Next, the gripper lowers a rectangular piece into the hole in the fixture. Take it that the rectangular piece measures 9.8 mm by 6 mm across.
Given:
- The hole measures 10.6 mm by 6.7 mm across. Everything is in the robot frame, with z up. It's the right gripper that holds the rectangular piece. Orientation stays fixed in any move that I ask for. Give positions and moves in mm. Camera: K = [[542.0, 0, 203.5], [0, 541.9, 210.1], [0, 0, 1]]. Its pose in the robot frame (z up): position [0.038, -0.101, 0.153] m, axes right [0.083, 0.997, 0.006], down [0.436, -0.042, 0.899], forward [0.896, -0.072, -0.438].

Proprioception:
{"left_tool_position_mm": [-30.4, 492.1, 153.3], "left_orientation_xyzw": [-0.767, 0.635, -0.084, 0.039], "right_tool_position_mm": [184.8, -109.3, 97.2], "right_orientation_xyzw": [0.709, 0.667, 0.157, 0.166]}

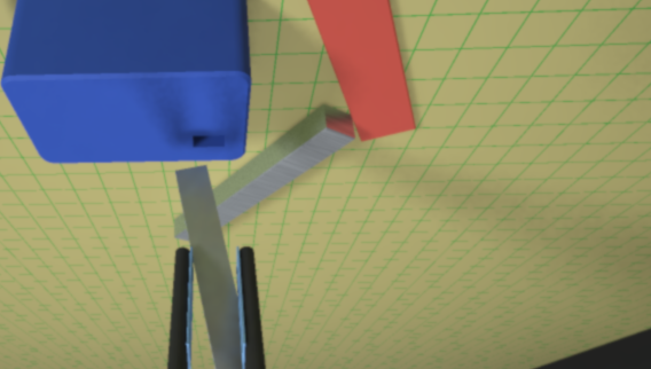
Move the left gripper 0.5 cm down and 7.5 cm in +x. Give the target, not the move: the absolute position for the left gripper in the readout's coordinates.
[44.6, 492.1, 148.3]
